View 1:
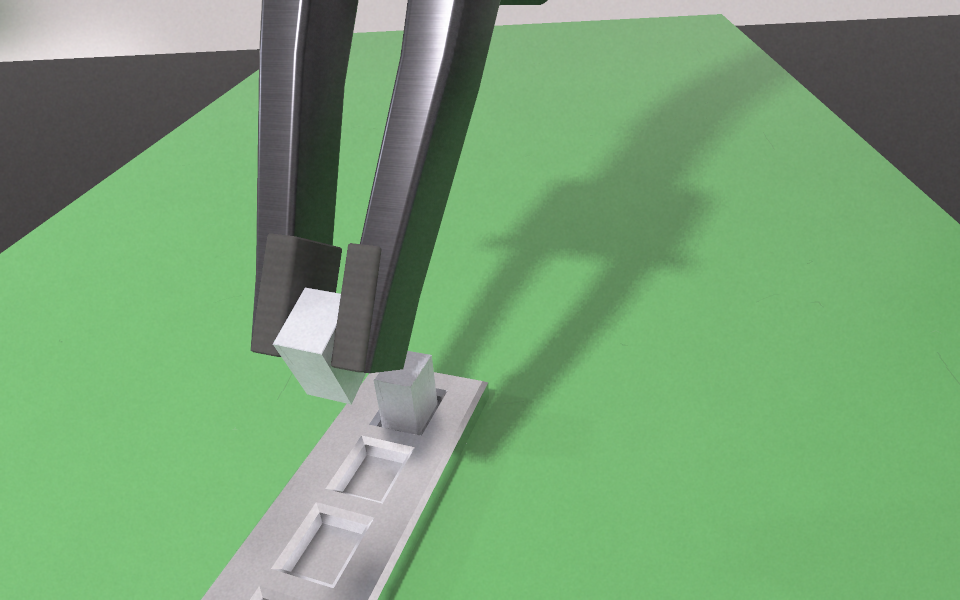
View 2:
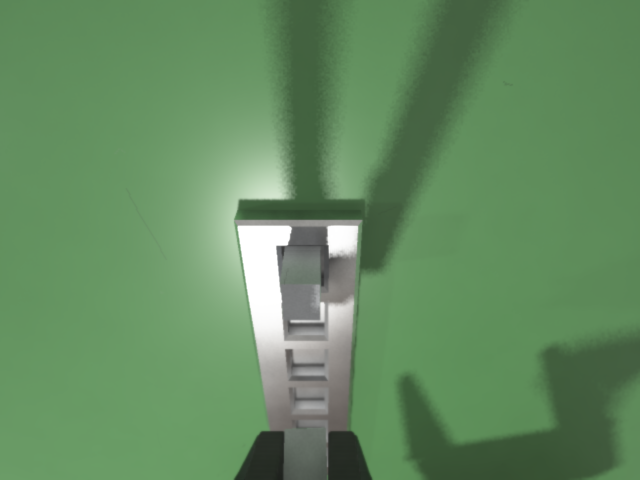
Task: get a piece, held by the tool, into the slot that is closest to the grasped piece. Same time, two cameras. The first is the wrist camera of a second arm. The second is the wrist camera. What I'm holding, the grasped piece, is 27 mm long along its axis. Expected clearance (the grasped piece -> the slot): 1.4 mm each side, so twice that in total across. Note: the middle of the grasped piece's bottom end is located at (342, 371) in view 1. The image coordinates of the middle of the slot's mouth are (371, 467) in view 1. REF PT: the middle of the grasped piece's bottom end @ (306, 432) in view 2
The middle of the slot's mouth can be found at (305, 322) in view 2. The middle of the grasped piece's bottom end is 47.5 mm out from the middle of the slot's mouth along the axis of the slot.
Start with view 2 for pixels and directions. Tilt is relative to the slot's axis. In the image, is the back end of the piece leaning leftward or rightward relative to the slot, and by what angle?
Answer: Rightward, 3°
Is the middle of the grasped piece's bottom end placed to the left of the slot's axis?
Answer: No
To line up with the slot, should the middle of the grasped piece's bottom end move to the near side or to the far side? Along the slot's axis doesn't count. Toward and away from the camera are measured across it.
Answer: Near side
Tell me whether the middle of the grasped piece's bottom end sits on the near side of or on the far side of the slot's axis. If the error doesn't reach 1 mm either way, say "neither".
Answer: Far side
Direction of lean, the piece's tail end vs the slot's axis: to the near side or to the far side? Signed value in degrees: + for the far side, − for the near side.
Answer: 20
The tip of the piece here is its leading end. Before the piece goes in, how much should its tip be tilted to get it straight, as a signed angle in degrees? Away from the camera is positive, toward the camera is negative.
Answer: +20°
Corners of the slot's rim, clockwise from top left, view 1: (363, 440), (407, 450), (379, 497), (333, 485)
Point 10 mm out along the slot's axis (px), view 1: (366, 446)
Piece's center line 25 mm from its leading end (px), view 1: (314, 322)
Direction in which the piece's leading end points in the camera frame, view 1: [0.15, 0.60, 0.78]
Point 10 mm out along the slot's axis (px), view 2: (304, 339)
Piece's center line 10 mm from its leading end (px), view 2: (306, 463)
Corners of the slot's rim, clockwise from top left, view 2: (285, 305), (324, 305), (324, 338), (288, 338)
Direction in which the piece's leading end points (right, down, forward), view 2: [-0.03, -0.82, 0.57]
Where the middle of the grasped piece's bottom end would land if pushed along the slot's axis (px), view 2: (310, 332)
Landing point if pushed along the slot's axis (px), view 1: (367, 483)
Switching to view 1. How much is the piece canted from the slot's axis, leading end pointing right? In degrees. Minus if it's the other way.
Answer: 10
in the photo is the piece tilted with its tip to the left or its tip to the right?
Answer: right
